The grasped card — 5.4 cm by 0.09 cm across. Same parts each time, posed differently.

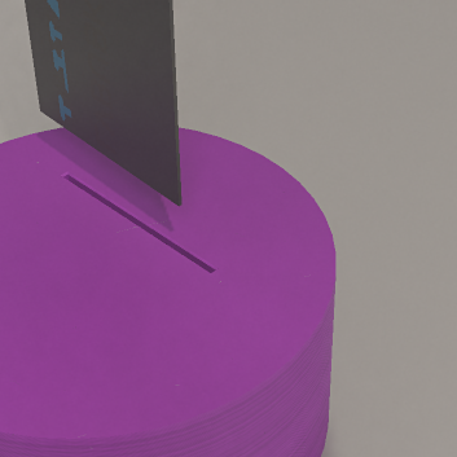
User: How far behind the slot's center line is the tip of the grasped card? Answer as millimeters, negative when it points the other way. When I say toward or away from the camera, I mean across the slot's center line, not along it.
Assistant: 6.5
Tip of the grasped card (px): (107, 156)

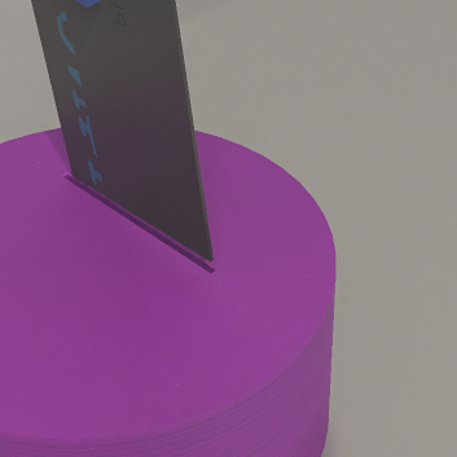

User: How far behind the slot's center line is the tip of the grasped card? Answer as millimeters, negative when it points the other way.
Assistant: -2.4
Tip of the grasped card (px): (139, 216)

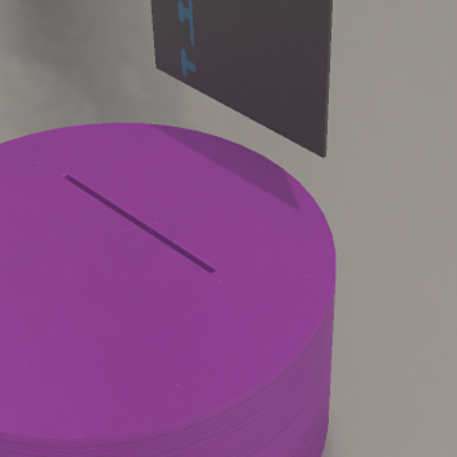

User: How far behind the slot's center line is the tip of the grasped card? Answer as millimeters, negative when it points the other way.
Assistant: 1.5
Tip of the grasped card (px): (236, 110)
